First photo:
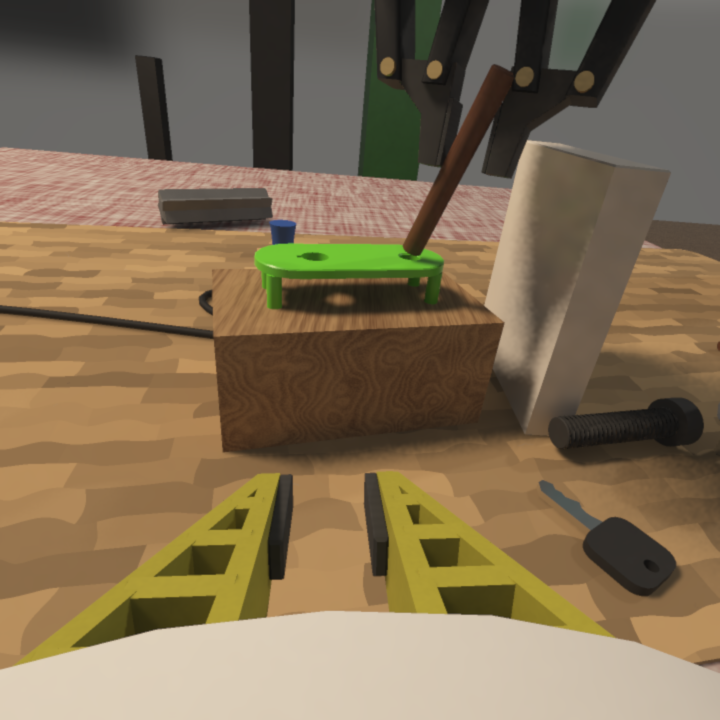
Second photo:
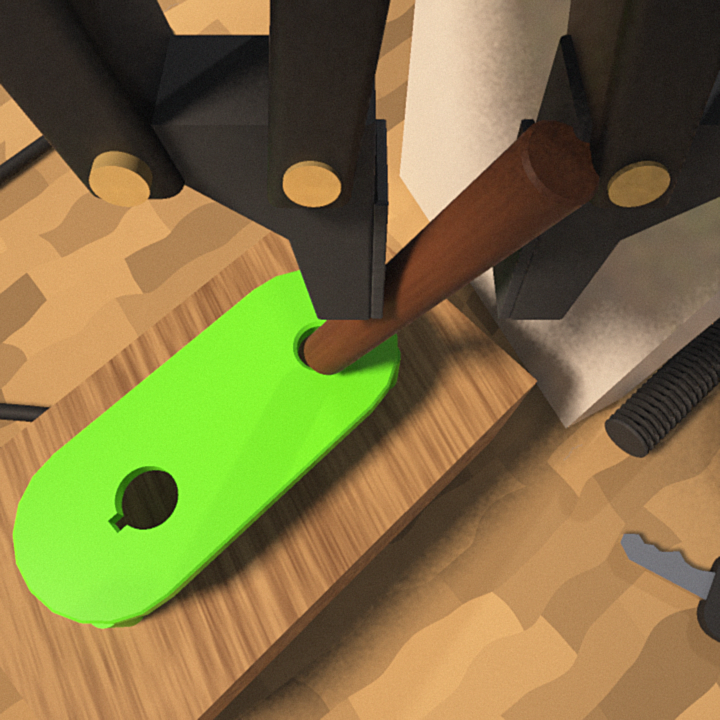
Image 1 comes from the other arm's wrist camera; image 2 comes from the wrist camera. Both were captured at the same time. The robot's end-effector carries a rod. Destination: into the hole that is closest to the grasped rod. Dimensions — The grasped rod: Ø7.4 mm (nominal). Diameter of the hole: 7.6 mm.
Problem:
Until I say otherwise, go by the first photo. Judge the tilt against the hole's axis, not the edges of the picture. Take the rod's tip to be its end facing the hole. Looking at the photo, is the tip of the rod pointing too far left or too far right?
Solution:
It's pointing too far left.
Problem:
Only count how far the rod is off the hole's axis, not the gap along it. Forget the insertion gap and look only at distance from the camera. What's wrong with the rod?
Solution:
Too close to the camera.
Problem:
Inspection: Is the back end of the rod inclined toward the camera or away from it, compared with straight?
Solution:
The back end is inclined 13° toward the camera.
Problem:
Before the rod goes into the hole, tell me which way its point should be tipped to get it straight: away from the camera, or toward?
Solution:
Toward
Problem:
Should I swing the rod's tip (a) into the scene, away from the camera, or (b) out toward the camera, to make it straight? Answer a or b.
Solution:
b
